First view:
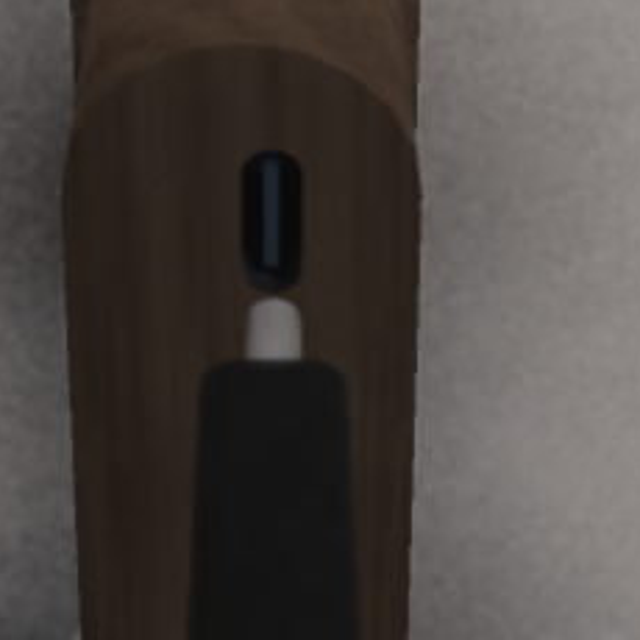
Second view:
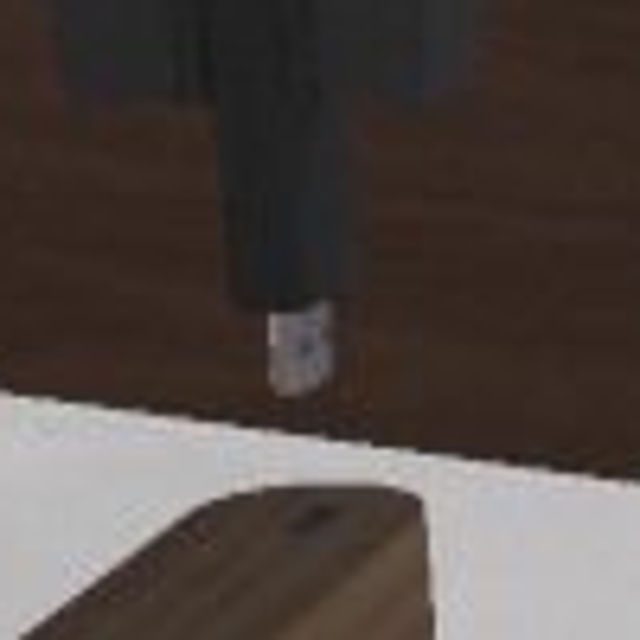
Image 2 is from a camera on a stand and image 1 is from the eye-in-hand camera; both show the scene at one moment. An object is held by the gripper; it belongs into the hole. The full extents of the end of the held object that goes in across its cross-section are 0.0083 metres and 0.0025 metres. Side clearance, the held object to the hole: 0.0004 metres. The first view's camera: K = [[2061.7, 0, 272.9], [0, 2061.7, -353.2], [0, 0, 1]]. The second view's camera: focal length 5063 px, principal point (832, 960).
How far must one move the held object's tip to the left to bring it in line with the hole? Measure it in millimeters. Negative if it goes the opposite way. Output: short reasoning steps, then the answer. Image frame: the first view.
Tip at (273, 367), hole at (271, 222)
Gap along the axis ≈ 10.6 mm
Pushed straight in, it lands at (273, 225)
Its miss has a component of 1.8 px to the right
Scale that way ≈ 19.27 px/mm
Offset = 1.8 / 19.27 = 0.1 mm
Answer: +0.1

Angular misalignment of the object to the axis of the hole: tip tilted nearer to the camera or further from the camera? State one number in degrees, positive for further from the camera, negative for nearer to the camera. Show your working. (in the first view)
If it were straight, the object would be seen about 41° from end-on
It's seen about 41° from end-on
Its rear end leans 41 - 41 = 0°
Answer: 0

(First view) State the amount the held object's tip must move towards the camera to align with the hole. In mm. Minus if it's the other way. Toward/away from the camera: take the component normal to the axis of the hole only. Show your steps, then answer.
The first view: tip at (273, 367), hole at (271, 222)
The second view: tip at (304, 384), hole at (315, 519)
Let g be the gap along the axis, d the offset away from the first view's camera, and s the offset to the right in the first view
s ≈ 0.1 mm
In the first view it looks 6.6 mm out along the axis: 0.61 g + 0.8 d = 6.6
In the second view it looks 10.2 mm out along the axis: 0.97 g - 0.24 d - 0.09 s = 10.2
Solving: g = 10.6 mm, d = 0.2 mm
Answer: +0.2
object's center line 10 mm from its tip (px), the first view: (273, 529)
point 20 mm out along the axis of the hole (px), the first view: (271, 516)
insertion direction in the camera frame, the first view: [0.00, -0.37, 0.93]
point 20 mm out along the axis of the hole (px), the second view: (293, 260)
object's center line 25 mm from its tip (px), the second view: (276, 52)
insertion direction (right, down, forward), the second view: [0.05, 0.94, 0.35]
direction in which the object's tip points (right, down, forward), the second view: [0.05, 0.94, 0.35]
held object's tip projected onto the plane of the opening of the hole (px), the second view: (316, 520)
